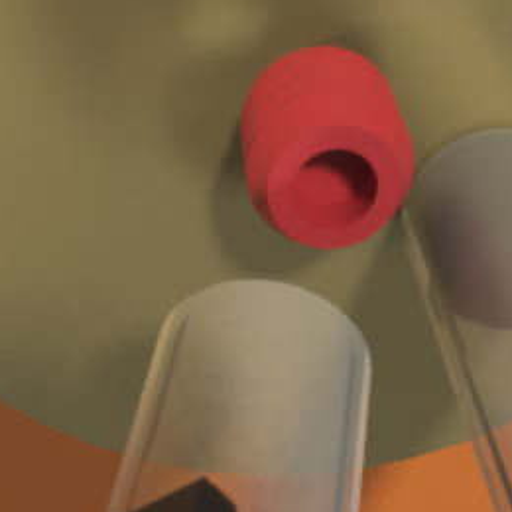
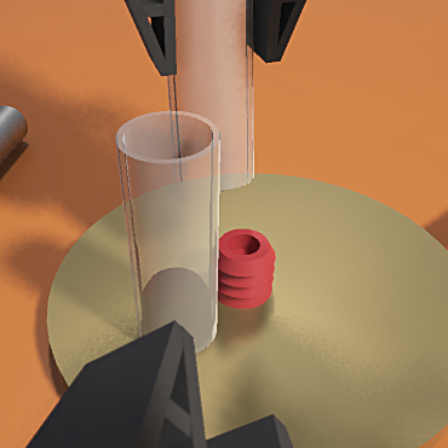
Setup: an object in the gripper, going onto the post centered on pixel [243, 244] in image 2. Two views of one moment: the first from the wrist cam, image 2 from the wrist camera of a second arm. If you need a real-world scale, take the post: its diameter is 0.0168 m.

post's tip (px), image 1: (334, 189)
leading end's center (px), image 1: (263, 361)
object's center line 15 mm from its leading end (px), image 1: (240, 484)
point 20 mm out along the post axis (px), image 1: (364, 305)
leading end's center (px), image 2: (214, 177)
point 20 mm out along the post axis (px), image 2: (247, 177)
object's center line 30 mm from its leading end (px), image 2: (209, 51)
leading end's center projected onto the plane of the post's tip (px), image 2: (213, 219)
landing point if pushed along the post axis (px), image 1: (255, 285)
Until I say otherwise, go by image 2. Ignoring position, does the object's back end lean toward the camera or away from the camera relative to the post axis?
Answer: away
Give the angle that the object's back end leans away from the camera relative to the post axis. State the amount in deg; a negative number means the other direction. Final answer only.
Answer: 13
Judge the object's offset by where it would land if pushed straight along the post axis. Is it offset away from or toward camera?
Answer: Away
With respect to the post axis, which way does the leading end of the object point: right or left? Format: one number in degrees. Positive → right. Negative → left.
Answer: 3
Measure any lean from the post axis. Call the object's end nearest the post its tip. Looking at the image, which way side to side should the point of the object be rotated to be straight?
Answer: Left
